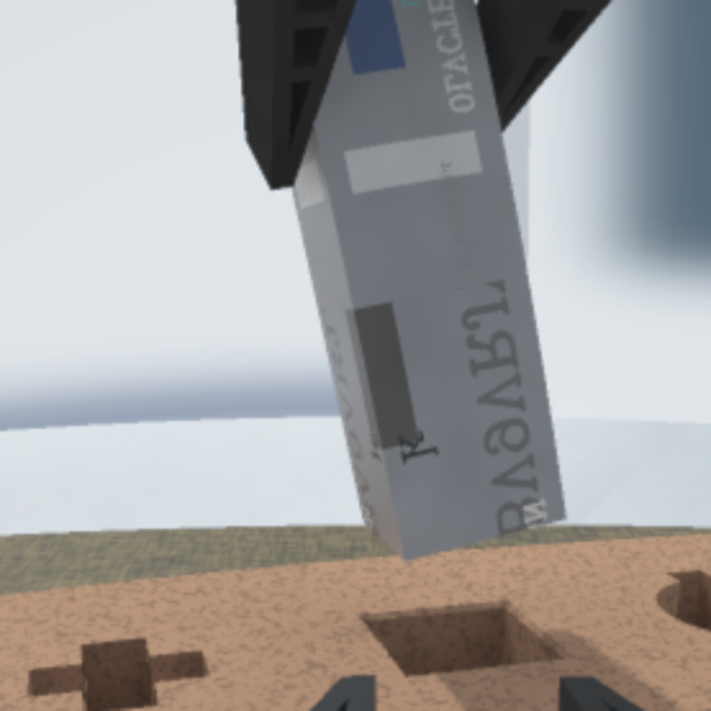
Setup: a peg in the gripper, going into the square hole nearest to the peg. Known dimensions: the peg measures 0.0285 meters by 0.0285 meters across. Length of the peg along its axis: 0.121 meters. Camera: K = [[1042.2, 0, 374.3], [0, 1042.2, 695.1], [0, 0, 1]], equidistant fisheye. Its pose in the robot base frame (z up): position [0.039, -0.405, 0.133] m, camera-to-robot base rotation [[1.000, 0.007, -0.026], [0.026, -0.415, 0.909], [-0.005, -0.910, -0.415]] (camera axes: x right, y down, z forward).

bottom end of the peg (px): [459, 520]
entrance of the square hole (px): [461, 635]
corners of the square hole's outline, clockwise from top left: [363, 616], [505, 602], [567, 656], [408, 674]
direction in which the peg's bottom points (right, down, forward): [0.20, 0.88, 0.43]
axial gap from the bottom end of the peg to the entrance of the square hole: 20.9 mm
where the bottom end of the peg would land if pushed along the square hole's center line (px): [457, 631]
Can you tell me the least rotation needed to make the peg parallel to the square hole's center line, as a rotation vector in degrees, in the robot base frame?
[-1, 11, 0]
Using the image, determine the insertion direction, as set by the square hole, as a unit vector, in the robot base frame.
[0.00, 0.00, -1.00]
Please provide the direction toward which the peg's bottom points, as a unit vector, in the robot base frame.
[0.19, 0.03, -0.98]
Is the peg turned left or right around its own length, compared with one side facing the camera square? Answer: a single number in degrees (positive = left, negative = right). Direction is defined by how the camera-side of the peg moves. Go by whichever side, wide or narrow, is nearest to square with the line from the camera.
-16
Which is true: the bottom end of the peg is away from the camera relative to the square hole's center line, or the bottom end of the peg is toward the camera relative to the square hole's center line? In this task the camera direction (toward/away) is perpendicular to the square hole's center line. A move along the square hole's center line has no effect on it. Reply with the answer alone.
away
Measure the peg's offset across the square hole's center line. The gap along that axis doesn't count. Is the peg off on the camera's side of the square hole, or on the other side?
the other side
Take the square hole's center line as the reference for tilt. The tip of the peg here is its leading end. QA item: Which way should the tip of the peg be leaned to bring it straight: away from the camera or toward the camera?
The tip should be leaned 2° toward the camera.
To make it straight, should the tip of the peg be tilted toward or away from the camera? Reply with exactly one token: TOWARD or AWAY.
TOWARD
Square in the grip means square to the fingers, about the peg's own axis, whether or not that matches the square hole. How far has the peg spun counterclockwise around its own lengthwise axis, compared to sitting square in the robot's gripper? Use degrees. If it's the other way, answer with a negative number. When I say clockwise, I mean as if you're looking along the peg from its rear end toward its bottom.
-11
